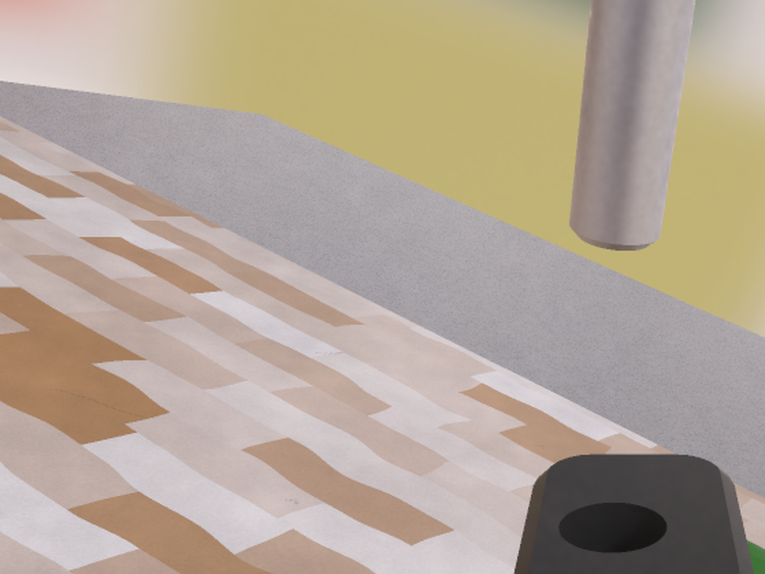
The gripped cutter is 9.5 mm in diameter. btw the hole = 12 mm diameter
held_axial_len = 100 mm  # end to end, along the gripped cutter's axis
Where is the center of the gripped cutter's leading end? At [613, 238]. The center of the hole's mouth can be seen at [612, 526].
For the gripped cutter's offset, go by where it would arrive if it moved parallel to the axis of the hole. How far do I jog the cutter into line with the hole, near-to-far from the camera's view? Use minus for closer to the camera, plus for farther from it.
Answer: -7 mm
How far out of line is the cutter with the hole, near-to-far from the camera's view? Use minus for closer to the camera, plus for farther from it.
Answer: +7 mm
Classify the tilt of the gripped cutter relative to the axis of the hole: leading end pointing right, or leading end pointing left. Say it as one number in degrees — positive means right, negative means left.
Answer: -7.4
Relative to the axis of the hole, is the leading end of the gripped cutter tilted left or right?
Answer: Left
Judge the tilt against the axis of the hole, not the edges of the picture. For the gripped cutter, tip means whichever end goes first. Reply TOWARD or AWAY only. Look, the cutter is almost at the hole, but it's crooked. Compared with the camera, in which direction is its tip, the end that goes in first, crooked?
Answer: AWAY
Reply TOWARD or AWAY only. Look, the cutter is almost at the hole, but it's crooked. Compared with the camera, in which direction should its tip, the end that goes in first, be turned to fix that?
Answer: TOWARD
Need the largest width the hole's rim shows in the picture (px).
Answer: 108 px
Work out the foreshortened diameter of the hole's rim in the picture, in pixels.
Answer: 50 px
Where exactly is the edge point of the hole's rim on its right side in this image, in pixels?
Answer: [666, 525]
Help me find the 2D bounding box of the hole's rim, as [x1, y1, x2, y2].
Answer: [558, 502, 666, 552]
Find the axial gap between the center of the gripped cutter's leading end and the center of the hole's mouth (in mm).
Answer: 30 mm
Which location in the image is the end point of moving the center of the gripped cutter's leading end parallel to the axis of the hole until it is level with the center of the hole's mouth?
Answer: [616, 500]
